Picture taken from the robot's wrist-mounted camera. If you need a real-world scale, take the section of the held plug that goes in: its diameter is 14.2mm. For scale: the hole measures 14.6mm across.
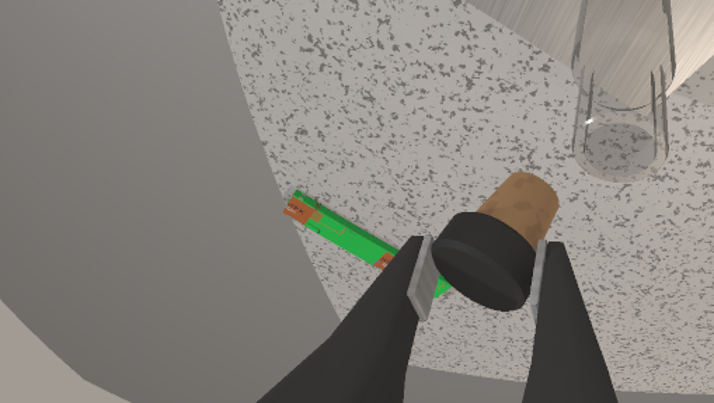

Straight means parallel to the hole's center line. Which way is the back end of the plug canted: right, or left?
It's canted left.
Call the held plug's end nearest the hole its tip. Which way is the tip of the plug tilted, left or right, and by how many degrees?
Right, 21 degrees
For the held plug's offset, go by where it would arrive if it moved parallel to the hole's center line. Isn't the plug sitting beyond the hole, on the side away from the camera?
Yes
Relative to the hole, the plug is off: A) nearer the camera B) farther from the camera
B
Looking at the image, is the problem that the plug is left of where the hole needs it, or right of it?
It's left of it.
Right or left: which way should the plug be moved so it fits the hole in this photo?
right
